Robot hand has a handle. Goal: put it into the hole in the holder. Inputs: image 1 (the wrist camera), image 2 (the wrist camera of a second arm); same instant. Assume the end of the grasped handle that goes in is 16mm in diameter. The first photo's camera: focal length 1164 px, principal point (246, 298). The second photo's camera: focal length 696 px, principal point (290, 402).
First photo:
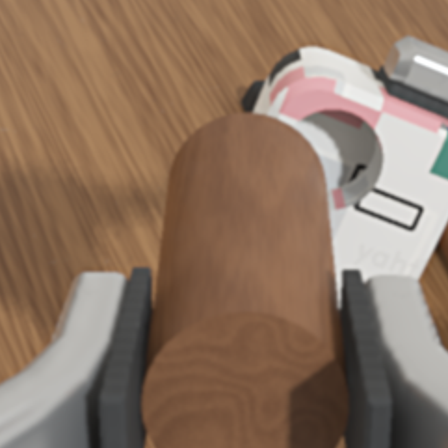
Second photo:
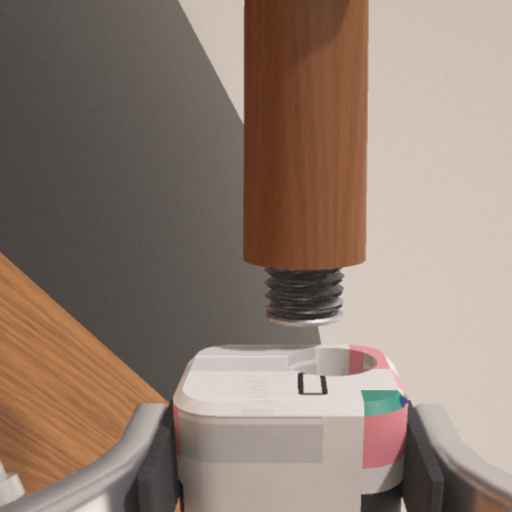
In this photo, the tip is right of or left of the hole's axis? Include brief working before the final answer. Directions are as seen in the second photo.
Tip at (304, 317), hole at (331, 361)
Gap along the axis ≈ 5.1 mm
Pushed straight in, it lands at (303, 341)
Its miss has a component of 27.6 px left
Scale that way ≈ 5.15 px/mm
Offset = 27.6 / 5.15 = 5.4 mm
Answer: Left
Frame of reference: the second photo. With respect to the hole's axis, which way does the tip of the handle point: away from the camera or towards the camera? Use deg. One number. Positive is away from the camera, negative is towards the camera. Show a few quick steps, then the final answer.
Tip at (304, 317)
50 mm back along its center line: (306, 37)
If it were straight, that would be at (306, 37)
The difference has a component of 0.0 px away from the camera
At about 0.72 px/mm, that's 0.0 / 0.72 = 0.0 mm
Its back end leans asin(0.0 / 50) = 0° that way
Answer: 0
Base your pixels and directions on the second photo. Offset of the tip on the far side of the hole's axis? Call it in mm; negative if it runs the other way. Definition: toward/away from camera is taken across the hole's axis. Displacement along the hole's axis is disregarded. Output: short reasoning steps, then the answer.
The second photo: tip at (304, 317), hole at (331, 361)
The first photo: tip at (247, 167), hole at (331, 160)
Let g be the gap along the axis, d the offset away from the second photo's camera, and s the offset to the right in the second photo
s ≈ -5.4 mm
In the second photo it looks 8.7 mm out along the axis: 0.95 g + 0.31 d + 0.01 s = 8.7
In the first photo it looks -13.2 mm across the axis (right is positive): -0.79 d + 0.62 s = -13.2
Solving: g = 5.1 mm, d = 12.5 mm
Answer: +12.5
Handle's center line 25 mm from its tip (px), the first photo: (247, 220)
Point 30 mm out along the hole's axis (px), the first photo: (345, 221)
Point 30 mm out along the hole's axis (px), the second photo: (335, 193)
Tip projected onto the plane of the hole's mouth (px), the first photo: (247, 158)
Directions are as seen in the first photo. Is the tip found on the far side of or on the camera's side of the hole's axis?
Camera's side
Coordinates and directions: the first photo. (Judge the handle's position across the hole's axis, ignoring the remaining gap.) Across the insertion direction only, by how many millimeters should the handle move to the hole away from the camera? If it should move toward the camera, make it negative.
+1.9 mm
